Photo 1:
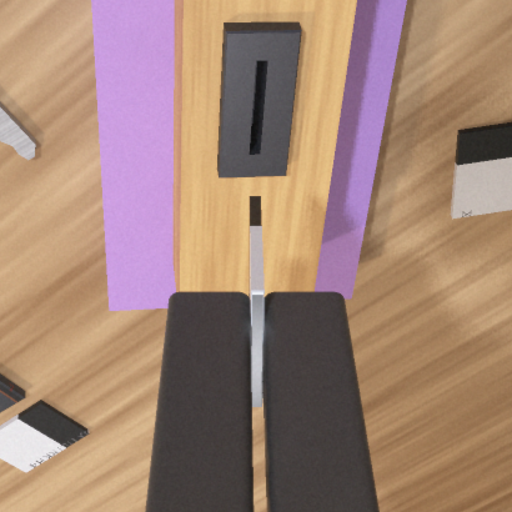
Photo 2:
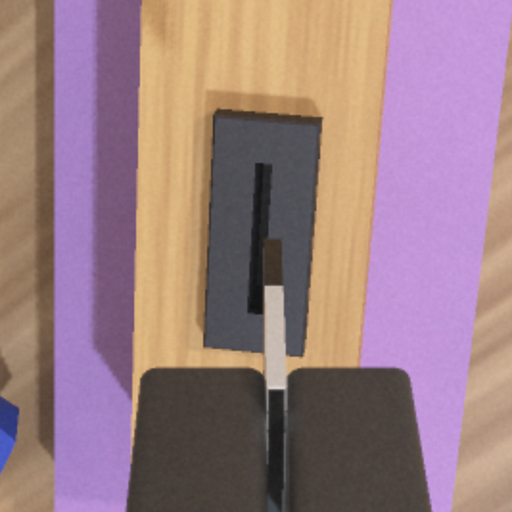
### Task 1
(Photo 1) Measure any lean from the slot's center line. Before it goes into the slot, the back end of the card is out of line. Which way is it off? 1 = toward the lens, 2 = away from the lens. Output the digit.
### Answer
1
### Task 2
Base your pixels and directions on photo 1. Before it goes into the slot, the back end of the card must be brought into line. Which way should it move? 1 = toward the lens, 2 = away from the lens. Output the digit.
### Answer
2
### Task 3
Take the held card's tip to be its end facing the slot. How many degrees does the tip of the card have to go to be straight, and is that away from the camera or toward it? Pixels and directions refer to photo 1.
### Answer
12°, toward the camera
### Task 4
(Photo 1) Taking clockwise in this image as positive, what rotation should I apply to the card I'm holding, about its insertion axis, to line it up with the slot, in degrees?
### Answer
+2°
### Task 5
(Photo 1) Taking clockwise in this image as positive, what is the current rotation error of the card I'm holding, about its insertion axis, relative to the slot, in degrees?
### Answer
-2°
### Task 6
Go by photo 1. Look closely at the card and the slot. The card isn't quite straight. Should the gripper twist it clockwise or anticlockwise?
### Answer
clockwise
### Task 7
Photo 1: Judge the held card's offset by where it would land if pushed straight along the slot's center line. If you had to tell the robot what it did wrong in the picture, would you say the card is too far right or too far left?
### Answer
I'd say it's too far left.
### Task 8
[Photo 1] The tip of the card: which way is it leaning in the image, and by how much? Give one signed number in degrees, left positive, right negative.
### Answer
-5°
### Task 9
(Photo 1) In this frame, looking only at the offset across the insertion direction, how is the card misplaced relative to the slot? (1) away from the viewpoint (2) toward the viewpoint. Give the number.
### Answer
1
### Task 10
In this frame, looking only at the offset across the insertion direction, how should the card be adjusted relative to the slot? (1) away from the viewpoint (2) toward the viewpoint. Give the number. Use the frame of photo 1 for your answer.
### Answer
2
